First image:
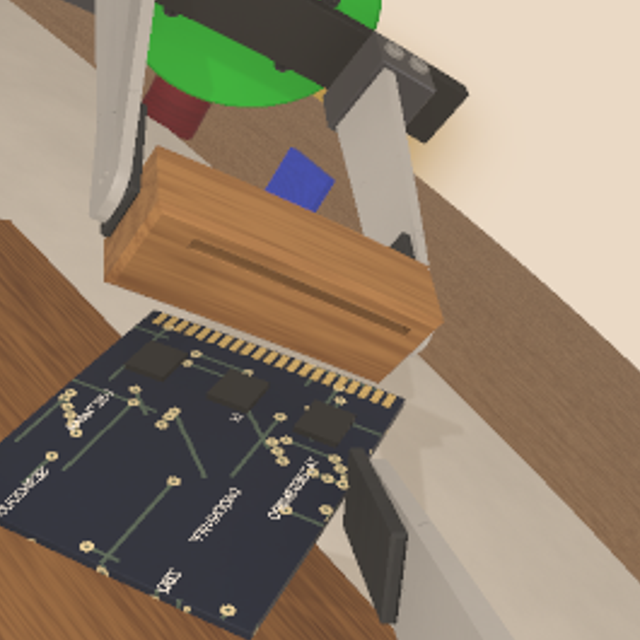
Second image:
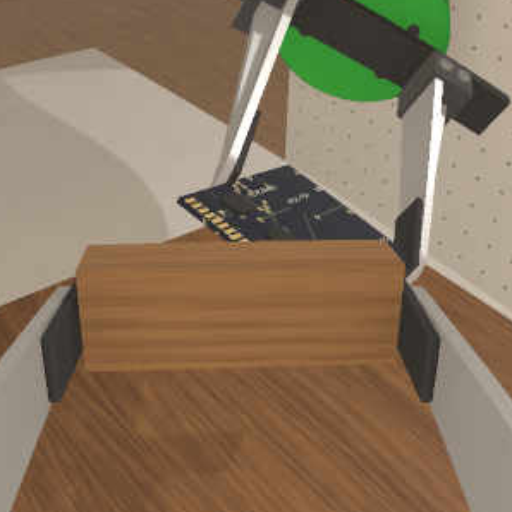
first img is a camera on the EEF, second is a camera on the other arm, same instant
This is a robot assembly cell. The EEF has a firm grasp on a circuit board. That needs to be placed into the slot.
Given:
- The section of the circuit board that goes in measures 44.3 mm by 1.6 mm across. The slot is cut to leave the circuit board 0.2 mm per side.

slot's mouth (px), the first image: (307, 290)
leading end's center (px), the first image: (275, 354)
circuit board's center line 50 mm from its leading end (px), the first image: (107, 540)
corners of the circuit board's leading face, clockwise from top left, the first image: (156, 309), (404, 397), (401, 405), (156, 317)
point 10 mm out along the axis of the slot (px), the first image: (314, 333)
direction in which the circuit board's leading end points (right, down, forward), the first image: [0.50, -0.57, 0.66]
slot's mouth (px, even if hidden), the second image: (228, 262)
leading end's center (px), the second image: (251, 258)
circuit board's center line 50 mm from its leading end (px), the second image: (341, 213)
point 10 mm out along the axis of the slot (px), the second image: (225, 247)
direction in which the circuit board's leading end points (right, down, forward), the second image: [-0.51, 0.32, -0.80]
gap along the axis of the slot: 1.39 cm
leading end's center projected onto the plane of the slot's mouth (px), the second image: (256, 280)
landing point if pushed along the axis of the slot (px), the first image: (267, 293)
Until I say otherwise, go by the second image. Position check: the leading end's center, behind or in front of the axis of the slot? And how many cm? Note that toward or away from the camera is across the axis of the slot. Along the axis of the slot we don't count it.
behind, 0.48 cm
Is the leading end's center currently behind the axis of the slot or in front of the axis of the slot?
behind
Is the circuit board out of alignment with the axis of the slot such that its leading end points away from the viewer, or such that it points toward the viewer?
toward
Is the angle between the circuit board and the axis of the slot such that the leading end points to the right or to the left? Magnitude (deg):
left, 33°
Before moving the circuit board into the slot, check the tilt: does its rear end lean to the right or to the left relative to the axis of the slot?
right
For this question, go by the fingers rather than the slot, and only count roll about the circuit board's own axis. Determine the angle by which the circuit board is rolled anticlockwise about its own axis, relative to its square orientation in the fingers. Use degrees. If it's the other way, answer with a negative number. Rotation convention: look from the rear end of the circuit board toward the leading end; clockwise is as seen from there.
-3
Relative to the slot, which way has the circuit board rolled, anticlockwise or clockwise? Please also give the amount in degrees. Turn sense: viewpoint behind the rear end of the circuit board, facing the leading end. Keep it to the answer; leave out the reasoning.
anticlockwise, 29°
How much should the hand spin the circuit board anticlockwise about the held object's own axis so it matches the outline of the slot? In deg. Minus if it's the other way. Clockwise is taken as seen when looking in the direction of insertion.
-29
